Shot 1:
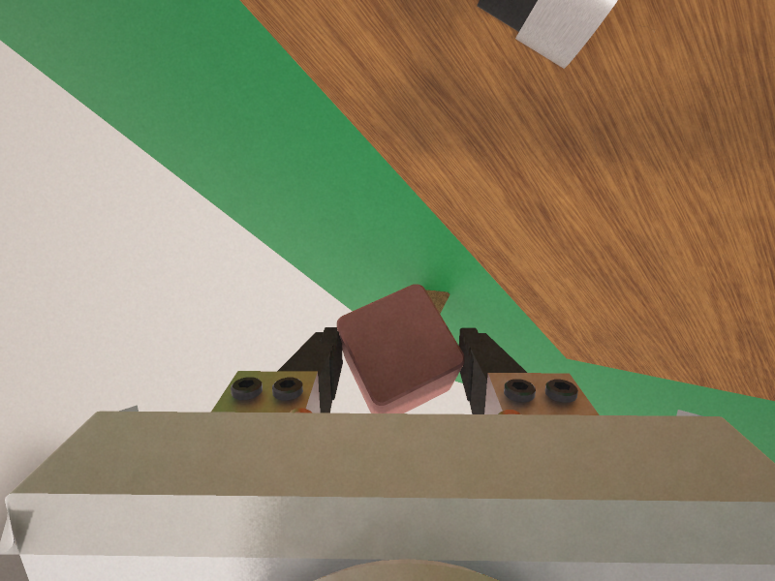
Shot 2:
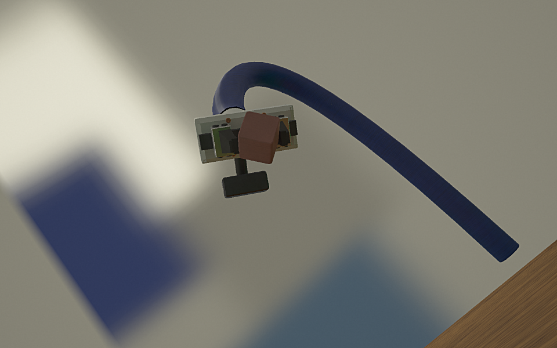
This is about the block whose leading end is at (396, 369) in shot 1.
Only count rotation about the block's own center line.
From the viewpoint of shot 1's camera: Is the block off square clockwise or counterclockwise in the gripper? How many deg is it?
27 deg counterclockwise
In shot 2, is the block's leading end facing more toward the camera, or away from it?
Toward
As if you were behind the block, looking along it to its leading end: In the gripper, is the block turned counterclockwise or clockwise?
Counterclockwise
